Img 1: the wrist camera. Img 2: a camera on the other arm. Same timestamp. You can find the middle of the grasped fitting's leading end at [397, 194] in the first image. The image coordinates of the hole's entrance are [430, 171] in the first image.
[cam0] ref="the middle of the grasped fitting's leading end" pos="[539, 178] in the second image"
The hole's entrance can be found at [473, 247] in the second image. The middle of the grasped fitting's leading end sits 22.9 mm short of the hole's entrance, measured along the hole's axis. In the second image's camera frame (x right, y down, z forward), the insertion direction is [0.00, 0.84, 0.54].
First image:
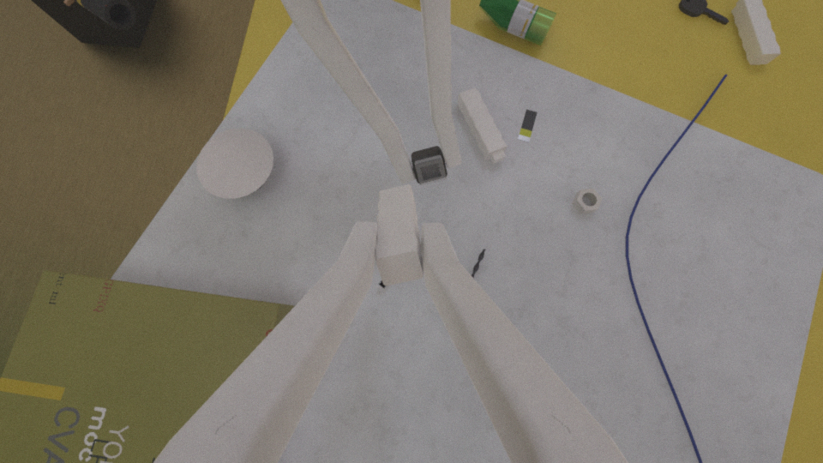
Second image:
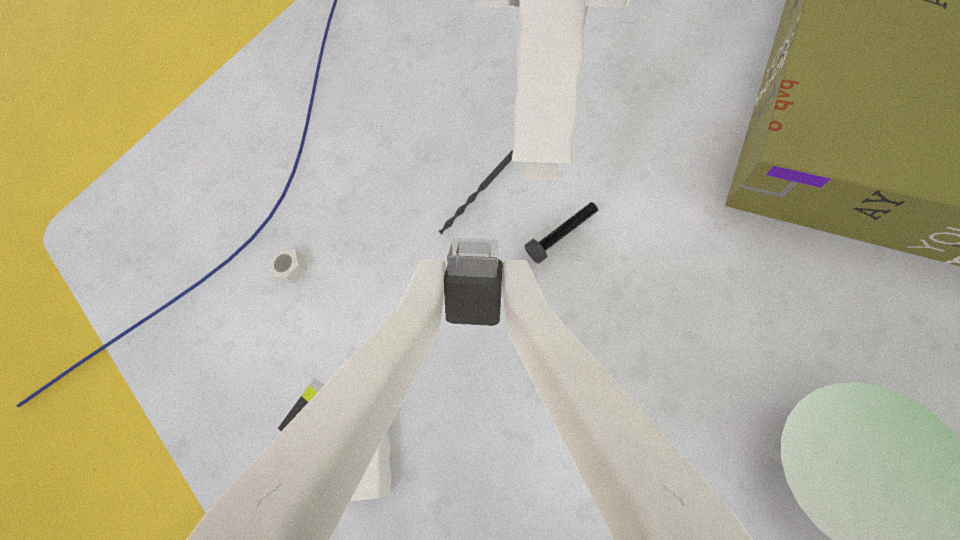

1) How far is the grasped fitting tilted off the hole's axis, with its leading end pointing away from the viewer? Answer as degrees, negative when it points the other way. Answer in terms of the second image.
-6
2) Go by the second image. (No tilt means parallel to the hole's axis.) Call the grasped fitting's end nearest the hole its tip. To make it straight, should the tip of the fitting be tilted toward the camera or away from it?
The tip should be tilted 6° away from the camera.
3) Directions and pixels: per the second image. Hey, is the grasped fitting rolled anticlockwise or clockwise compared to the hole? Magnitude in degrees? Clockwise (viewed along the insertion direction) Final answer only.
Clockwise, 2°
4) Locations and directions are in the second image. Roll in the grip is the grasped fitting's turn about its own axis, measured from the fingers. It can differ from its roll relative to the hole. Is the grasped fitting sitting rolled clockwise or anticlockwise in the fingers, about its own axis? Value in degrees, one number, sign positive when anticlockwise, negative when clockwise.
14
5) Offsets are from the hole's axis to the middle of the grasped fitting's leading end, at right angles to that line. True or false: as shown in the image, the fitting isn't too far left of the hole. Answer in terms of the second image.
True
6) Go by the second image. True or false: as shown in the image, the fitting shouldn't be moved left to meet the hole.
False
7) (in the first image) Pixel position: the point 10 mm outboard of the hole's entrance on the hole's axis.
[432, 177]
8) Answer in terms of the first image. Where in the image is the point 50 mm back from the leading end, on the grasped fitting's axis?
[399, 252]
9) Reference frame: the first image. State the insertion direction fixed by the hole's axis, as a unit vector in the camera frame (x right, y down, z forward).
[-0.02, -0.42, 0.91]
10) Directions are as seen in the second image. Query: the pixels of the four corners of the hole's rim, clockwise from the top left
[458, 241], [490, 242], [489, 254], [455, 252]
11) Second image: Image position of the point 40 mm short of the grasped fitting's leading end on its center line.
[552, 11]
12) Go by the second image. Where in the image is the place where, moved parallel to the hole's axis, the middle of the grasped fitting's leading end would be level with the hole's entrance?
[533, 249]
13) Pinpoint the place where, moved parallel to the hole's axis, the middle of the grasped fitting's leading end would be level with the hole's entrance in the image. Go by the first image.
[397, 181]
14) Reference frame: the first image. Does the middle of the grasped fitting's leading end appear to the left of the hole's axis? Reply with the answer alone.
Yes
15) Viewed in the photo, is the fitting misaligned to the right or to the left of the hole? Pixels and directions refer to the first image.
Left
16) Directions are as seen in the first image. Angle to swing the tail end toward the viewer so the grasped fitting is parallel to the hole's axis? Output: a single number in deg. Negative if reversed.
6
